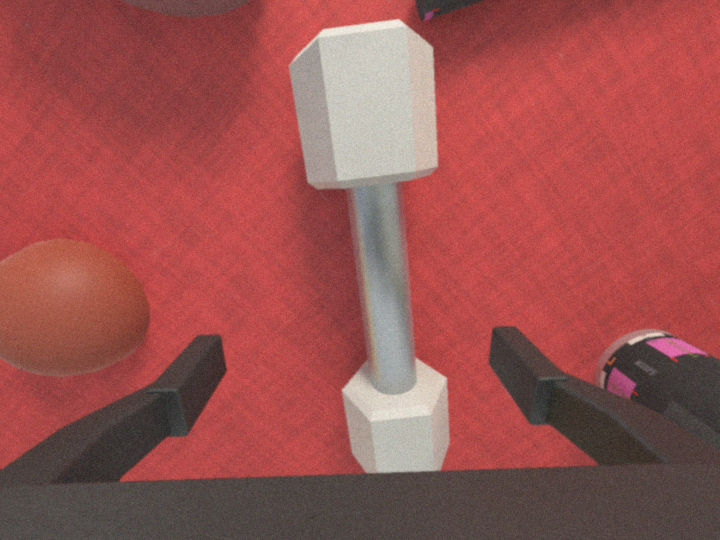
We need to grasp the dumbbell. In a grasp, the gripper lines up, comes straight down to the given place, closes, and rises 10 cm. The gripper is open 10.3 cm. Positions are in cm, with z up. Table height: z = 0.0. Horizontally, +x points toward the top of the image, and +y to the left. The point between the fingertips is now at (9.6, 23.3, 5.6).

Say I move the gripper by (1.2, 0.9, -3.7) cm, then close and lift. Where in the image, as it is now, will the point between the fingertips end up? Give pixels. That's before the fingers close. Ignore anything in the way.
(339, 286)

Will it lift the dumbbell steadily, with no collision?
Yes.
